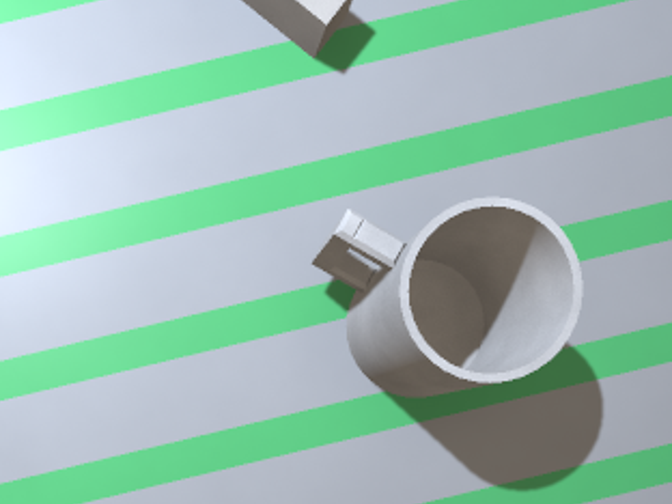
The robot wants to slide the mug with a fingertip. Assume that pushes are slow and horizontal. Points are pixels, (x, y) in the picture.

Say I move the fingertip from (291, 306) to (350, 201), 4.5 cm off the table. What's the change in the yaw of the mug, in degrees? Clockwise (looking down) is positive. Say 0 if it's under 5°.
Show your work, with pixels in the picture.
In the picture, it goes mostly up.
The center of mass is at (432, 306). Projected to the push's height, it's at (442, 301).
The push's line passes left of the center of mass.
Pushing up, left of the center of mass, turns it clockwise.
Answer: 31
